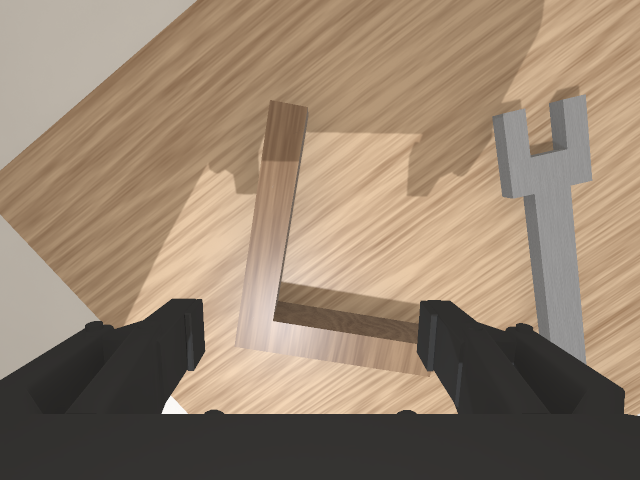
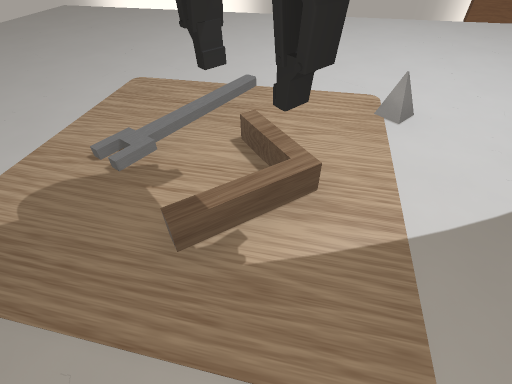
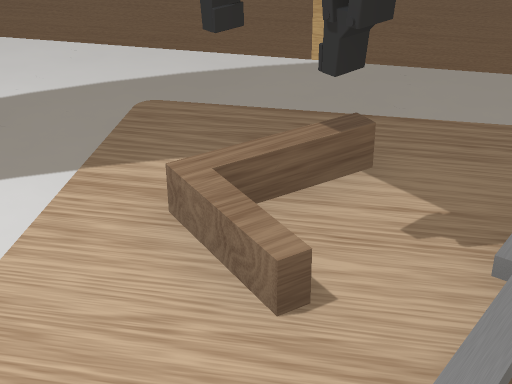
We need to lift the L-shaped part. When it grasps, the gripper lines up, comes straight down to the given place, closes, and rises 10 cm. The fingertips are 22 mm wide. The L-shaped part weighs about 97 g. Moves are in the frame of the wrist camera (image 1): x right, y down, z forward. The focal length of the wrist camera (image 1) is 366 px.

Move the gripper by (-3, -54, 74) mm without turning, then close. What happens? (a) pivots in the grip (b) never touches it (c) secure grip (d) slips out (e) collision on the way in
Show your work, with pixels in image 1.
Open fingertips: (238, 203) and (378, 205)
Their height above the table: 22 mm
Way in: clear.
The fingers overlap it by 11 mm from their tips.
Width at the pads: 26 mm
Once gripped, the pads press on it head-on.
Weight: about 97 g
Center of mass: (305, 275), 48 mm horizontally from the middle of where it's gripped
The pads can hold that.
Answer: c

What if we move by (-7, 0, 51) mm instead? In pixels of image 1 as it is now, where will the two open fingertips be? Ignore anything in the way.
(221, 302) and (378, 303)

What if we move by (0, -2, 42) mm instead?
(231, 300) and (395, 301)

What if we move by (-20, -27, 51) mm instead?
(197, 251) and (355, 252)

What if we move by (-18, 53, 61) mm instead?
(206, 397) and (356, 397)

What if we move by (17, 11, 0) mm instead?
(249, 354) and (462, 355)

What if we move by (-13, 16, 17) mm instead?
(186, 353) and (376, 354)

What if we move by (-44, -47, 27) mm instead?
(126, 209) and (306, 211)

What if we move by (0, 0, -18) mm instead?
(187, 338) and (432, 339)
